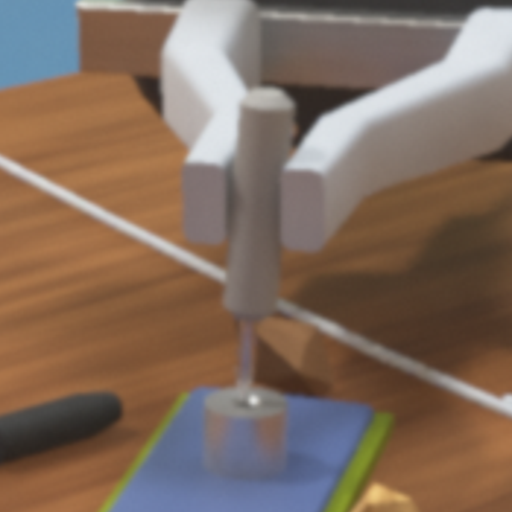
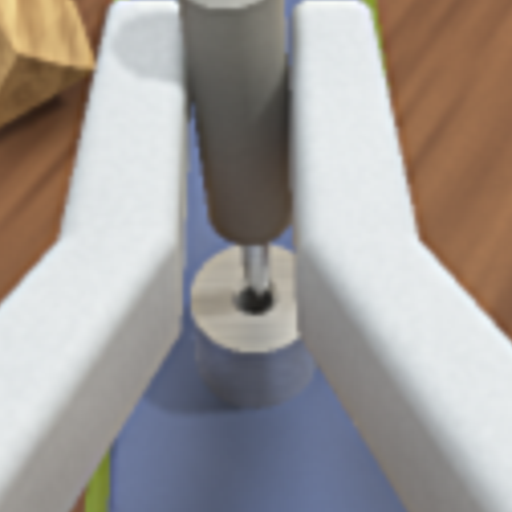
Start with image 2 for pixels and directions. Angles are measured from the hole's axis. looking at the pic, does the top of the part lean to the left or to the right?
left

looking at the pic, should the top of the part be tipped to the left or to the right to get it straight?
right

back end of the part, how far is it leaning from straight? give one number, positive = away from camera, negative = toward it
-4°
